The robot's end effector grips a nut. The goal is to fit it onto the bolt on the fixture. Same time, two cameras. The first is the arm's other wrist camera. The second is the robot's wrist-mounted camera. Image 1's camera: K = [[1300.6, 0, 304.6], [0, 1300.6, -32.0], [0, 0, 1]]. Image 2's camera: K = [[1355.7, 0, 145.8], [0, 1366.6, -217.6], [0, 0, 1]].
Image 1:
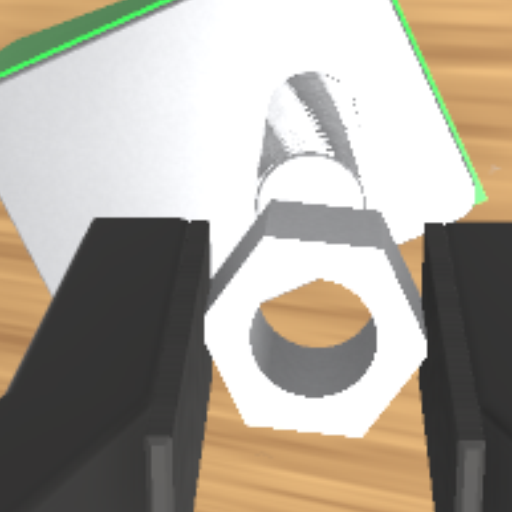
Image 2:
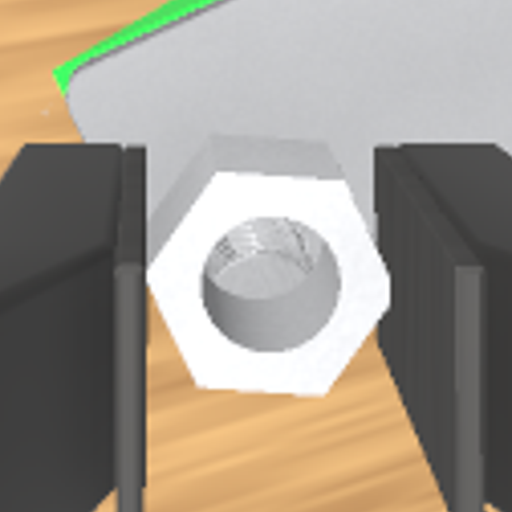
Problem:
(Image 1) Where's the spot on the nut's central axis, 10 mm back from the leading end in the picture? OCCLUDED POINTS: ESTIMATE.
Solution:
(313, 337)

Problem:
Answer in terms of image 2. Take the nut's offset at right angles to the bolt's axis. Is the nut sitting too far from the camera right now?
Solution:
No

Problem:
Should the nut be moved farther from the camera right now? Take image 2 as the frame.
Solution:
Yes

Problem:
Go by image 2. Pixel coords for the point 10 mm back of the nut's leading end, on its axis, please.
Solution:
(270, 283)

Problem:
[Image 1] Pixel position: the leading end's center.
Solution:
(316, 292)

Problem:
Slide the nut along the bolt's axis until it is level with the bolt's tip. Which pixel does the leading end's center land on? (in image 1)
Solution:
(316, 283)

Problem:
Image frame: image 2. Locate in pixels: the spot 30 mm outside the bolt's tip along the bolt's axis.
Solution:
(296, 500)

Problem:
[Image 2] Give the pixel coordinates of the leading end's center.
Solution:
(258, 236)

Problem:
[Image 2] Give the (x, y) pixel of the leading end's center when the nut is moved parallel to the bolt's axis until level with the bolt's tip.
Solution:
(256, 226)

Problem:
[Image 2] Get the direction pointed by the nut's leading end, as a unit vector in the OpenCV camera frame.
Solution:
[-0.02, -0.08, 1.00]

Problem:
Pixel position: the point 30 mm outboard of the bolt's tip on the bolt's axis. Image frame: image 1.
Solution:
(307, 342)

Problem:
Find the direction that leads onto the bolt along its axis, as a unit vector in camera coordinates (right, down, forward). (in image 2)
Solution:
[0.01, -0.08, 1.00]

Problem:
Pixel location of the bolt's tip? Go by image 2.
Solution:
(263, 311)

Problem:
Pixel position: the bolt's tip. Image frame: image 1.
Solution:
(310, 207)

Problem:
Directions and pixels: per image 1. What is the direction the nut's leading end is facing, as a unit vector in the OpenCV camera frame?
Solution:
[0.04, -0.18, 0.98]

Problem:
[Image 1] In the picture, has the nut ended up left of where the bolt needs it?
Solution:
No

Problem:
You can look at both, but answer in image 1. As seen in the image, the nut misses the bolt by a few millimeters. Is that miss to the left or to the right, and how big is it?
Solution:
To the right, 0.8 mm
